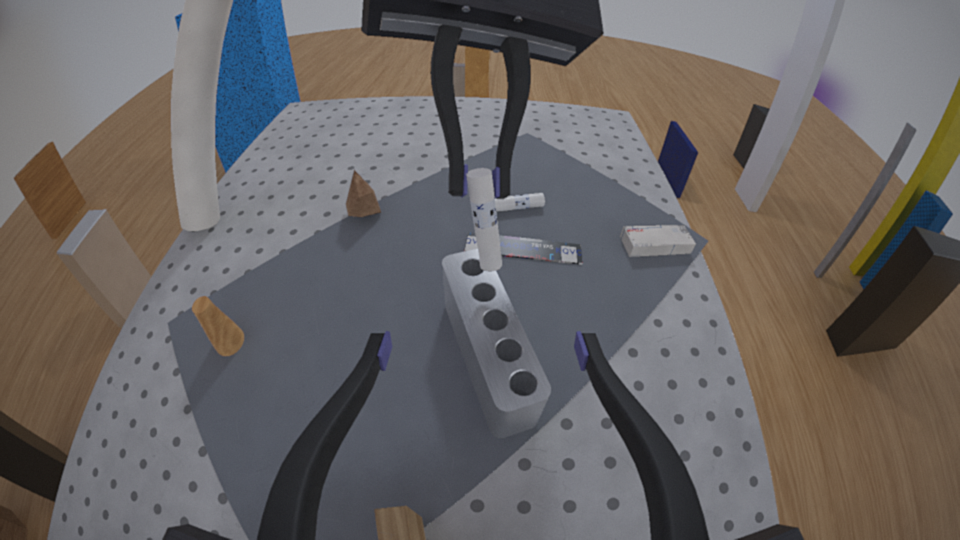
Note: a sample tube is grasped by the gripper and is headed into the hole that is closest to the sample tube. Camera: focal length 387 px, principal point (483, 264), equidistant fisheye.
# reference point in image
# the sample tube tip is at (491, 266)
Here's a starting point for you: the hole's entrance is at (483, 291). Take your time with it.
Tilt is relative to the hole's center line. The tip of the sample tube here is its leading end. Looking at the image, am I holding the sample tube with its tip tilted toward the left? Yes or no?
No

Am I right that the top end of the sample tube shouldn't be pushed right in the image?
No

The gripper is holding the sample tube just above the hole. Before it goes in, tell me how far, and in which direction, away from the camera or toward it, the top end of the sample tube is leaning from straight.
13 degrees, away from the camera

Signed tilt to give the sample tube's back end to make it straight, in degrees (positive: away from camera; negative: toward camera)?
-13°

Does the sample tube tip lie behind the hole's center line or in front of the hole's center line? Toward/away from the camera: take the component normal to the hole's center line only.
behind

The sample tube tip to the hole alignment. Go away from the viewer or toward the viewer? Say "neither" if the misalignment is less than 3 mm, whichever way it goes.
toward

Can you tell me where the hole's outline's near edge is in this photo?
(483, 301)

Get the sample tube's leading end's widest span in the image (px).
20 px

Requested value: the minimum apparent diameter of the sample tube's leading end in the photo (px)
11 px

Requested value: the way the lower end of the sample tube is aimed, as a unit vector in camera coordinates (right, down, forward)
[0.12, 0.82, 0.57]

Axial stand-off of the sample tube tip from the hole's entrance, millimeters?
19.7 mm
